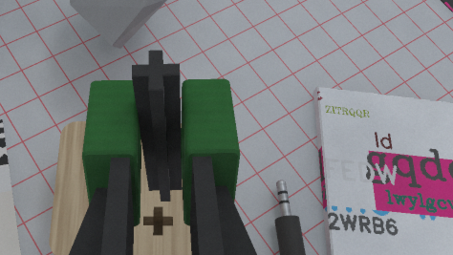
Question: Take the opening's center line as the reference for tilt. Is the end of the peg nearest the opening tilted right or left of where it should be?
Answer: right

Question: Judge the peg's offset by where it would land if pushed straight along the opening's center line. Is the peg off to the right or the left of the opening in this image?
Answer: The right

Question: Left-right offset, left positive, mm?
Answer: -1.8 mm

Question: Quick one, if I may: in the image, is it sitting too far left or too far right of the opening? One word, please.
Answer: right

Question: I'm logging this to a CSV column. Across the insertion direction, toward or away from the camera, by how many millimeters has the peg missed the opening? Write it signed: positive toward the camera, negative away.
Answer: -1.1

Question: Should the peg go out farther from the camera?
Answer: No

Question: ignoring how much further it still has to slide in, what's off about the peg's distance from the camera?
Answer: it's too far
